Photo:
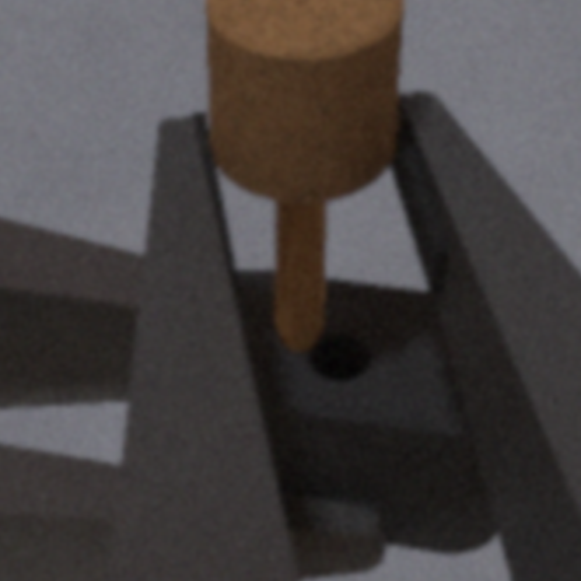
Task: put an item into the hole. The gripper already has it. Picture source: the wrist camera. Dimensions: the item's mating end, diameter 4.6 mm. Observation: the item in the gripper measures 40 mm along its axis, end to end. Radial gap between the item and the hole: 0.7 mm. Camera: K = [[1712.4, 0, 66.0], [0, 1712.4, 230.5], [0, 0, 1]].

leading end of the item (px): (299, 340)
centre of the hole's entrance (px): (339, 357)
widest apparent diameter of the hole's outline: 64 px
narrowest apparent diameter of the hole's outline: 47 px
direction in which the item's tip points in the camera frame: [0.08, 0.73, 0.68]
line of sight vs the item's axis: 43 degrees
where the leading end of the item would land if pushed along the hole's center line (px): (299, 341)
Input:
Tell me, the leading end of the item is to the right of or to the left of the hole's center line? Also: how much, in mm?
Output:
3.8 mm left
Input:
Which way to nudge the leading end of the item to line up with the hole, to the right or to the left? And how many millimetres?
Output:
3.8 mm right
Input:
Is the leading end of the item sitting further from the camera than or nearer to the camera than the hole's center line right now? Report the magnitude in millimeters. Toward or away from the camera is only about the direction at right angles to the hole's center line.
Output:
1.9 mm further
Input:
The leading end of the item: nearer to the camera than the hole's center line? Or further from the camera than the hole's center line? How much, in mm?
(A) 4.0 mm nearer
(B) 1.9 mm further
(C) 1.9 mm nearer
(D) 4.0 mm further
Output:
B
